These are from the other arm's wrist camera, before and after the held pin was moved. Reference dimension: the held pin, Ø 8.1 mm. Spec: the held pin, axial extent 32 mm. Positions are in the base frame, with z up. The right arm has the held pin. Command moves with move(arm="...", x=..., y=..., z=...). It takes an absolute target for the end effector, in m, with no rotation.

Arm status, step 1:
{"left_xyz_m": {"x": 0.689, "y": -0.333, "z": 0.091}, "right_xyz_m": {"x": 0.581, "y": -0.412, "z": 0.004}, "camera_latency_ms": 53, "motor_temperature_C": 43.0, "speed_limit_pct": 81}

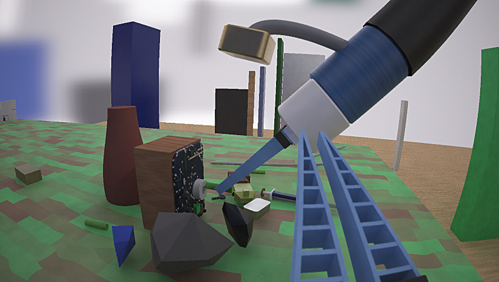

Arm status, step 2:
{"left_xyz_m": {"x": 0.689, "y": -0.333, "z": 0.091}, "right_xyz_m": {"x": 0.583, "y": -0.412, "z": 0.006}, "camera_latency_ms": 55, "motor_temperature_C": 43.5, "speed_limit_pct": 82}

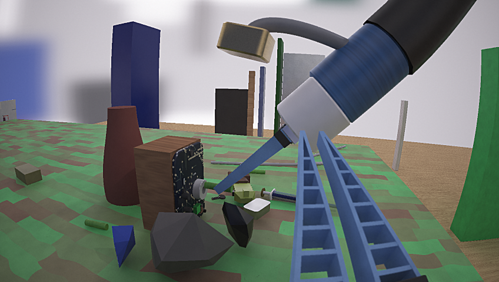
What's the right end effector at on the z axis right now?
0.006
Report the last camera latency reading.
55 ms
